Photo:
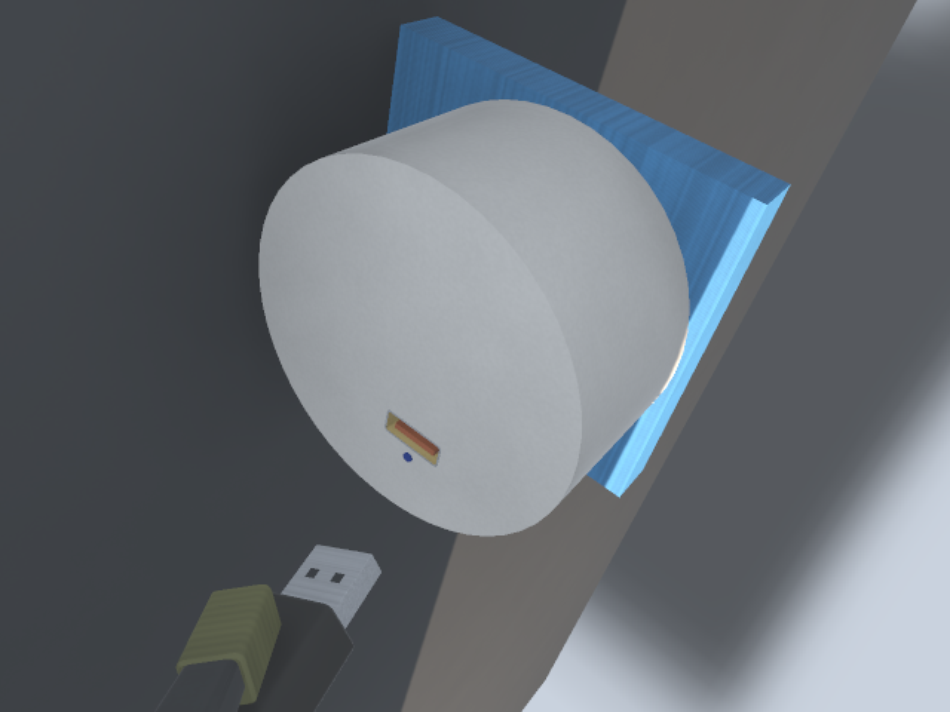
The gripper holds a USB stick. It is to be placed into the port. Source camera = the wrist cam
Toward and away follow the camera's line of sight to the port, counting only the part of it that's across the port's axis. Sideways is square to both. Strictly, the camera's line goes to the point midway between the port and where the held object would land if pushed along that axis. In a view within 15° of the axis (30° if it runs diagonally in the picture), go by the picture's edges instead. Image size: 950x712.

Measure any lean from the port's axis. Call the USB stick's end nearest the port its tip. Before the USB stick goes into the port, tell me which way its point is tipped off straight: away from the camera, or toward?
Away

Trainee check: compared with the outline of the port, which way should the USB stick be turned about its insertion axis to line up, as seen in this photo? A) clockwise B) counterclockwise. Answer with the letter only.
A

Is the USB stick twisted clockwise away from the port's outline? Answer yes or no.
No

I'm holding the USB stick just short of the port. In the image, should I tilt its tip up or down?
Down

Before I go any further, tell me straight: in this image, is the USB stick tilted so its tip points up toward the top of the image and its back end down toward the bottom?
Yes

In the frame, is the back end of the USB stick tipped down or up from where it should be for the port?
down

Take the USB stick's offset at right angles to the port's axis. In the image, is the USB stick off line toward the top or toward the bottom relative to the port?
Toward the bottom

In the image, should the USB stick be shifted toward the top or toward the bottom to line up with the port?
Toward the top
